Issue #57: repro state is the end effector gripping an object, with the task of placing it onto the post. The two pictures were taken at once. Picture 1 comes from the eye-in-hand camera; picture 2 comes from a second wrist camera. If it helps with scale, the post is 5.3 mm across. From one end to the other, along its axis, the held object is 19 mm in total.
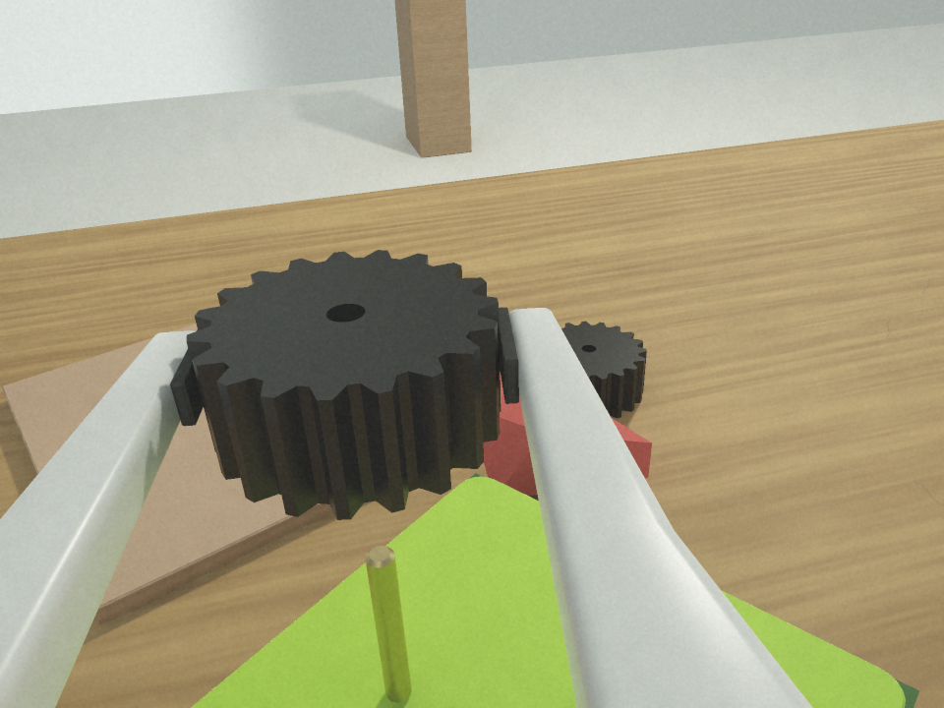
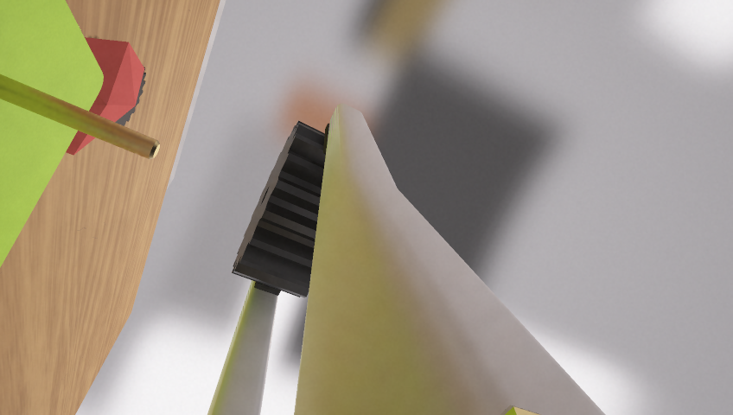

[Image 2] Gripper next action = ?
It's lined up and straight, so push it straight on.
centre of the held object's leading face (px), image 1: [360, 421]
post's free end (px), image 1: [379, 553]
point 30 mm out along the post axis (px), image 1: [360, 414]
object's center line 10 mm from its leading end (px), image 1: [353, 367]
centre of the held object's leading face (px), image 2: [265, 195]
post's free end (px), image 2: [156, 151]
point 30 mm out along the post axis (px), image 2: [268, 197]
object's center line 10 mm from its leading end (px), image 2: [298, 209]
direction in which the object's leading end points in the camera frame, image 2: [-0.88, -0.39, -0.28]
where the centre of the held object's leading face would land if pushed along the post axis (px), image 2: [156, 150]
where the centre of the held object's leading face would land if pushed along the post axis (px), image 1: [378, 553]
